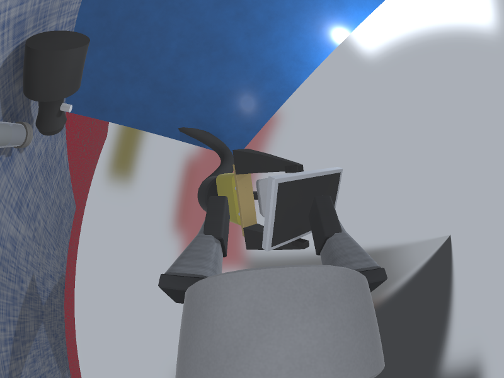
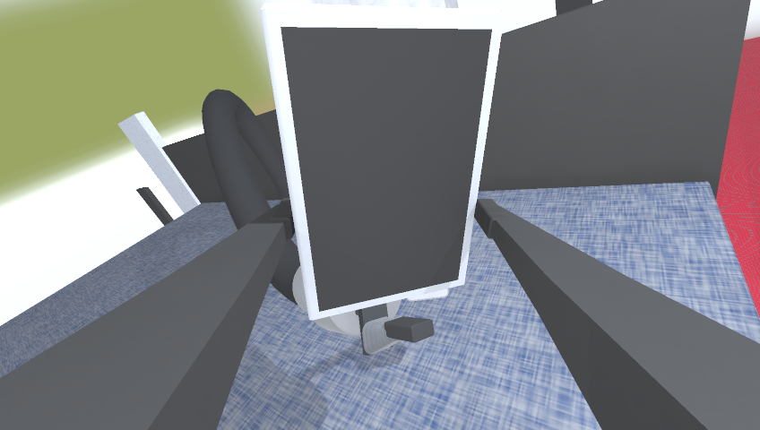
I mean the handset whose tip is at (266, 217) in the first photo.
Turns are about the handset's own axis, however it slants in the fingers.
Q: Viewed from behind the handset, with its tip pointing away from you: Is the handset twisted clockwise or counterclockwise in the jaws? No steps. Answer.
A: Counterclockwise

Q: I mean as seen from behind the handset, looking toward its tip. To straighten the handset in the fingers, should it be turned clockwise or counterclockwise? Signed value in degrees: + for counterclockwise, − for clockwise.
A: -16

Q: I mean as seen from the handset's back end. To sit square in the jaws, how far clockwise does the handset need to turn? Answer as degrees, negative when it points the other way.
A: 16

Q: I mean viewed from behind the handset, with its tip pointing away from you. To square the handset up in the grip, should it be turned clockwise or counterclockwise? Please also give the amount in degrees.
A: 16° clockwise
